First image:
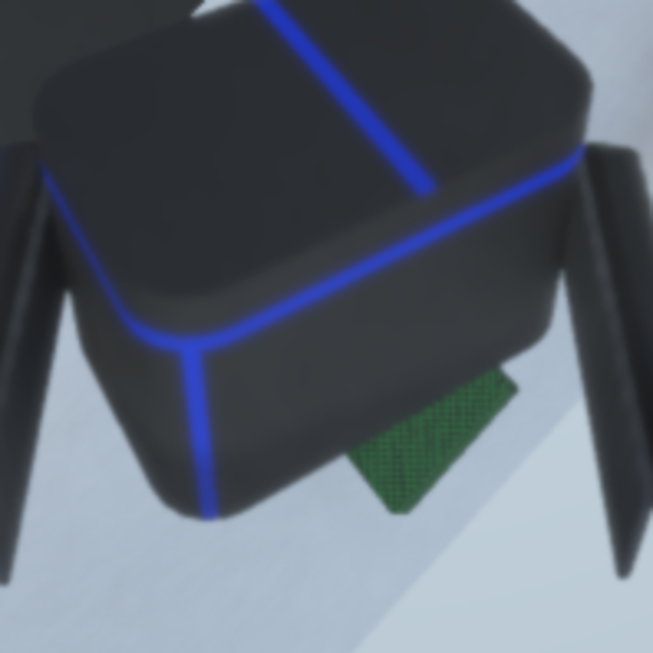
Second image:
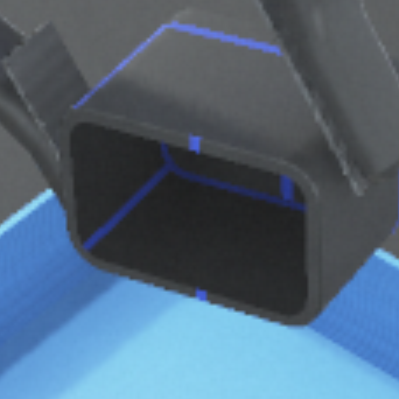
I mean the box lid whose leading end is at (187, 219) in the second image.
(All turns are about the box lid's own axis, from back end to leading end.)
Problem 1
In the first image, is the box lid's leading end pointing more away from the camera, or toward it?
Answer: away

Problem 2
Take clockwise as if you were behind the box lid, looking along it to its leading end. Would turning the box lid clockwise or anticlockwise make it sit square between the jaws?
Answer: clockwise
